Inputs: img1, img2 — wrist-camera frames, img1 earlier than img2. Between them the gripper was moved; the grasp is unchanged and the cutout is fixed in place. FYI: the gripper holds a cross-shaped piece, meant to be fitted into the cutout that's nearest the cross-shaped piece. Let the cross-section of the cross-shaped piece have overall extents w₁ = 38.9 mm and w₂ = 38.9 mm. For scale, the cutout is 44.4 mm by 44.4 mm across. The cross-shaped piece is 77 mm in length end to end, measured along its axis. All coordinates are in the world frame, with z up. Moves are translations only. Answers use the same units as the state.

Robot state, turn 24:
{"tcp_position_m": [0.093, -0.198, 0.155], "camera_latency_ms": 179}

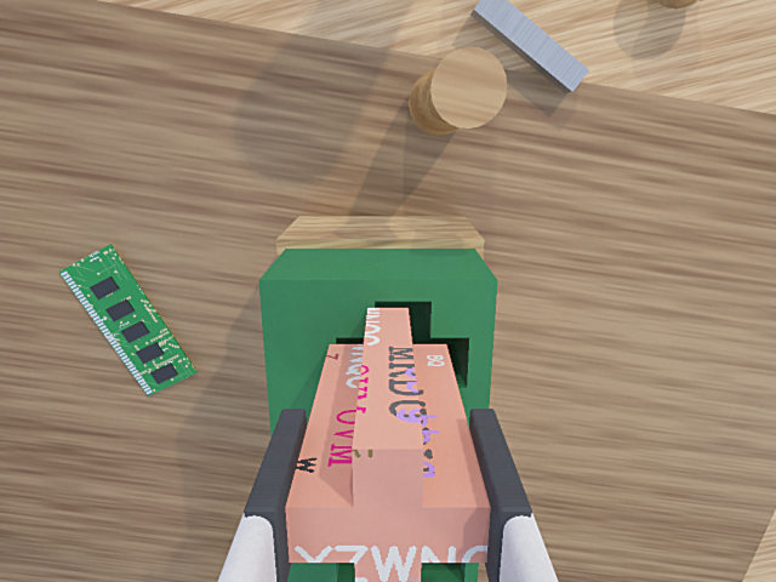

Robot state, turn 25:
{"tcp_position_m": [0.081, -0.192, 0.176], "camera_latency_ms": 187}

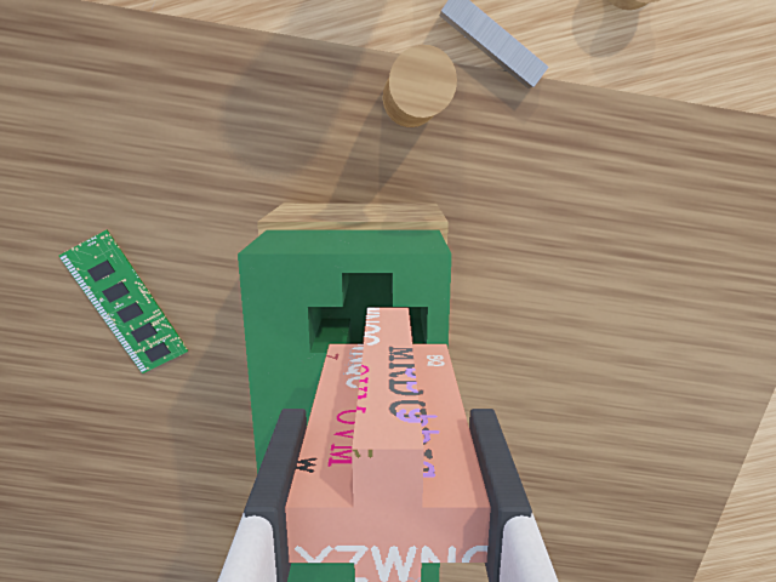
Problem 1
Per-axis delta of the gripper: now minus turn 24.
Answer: [-0.012, 0.006, 0.021]
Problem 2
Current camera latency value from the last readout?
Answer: 187 ms
